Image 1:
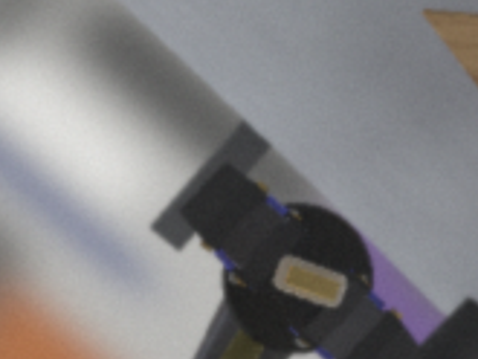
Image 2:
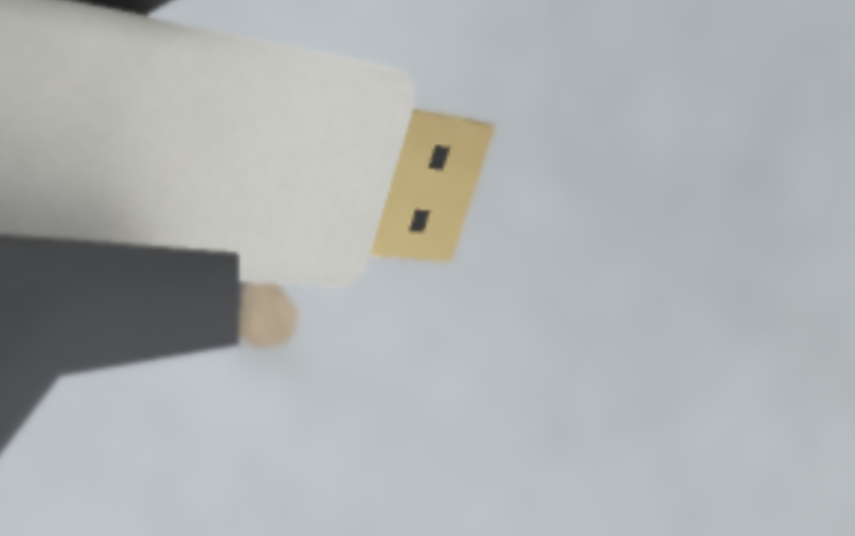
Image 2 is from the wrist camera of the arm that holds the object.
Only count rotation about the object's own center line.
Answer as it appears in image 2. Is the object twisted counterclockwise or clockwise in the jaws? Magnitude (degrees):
clockwise, 23°
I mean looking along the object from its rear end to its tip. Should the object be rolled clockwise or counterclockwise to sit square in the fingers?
counterclockwise
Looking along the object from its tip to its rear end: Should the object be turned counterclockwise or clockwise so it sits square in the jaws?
clockwise
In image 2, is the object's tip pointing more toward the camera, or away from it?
away
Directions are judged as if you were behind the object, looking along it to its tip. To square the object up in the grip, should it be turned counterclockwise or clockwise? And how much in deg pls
counterclockwise, 23°
